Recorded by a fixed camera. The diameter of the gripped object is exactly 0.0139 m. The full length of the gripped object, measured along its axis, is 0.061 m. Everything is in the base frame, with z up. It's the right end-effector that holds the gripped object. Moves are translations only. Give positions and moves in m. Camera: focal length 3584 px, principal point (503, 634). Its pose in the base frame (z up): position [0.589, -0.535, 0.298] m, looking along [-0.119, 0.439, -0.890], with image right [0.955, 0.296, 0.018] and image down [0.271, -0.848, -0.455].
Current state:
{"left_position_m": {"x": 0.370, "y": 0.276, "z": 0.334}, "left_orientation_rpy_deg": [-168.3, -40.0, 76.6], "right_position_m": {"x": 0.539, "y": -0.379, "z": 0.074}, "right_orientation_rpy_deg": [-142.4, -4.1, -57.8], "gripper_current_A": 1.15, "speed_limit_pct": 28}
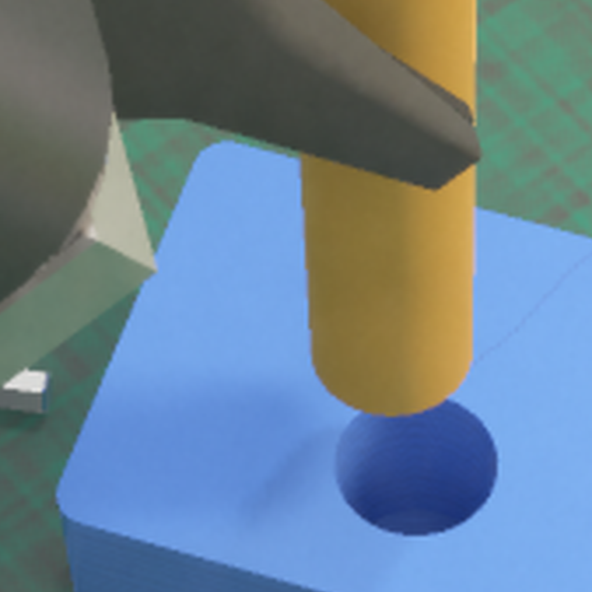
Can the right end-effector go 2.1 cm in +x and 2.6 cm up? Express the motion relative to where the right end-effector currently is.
{"x": 0.021, "y": 0.000, "z": 0.026}
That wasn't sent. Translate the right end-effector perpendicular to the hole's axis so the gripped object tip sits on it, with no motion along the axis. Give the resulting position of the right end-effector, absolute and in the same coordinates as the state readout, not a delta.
{"x": 0.542, "y": -0.382, "z": 0.074}
